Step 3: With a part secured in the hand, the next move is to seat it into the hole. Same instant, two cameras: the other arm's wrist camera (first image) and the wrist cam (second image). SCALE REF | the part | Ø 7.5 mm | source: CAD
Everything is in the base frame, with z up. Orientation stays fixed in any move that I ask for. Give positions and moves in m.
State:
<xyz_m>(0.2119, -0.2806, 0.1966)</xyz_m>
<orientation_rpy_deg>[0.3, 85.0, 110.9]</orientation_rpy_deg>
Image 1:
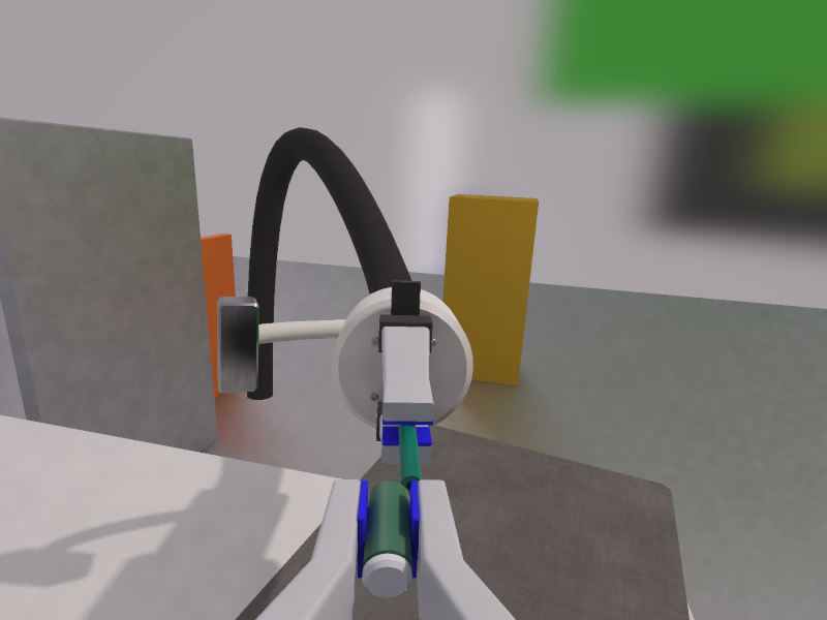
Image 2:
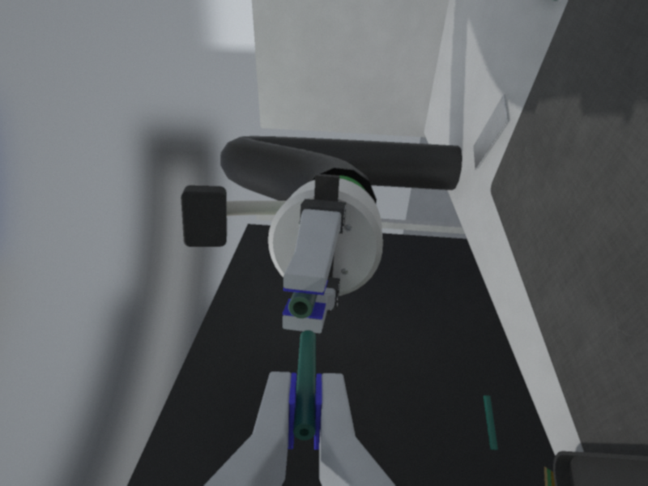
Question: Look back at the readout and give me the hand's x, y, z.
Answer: (0.2119, -0.2806, 0.1966)
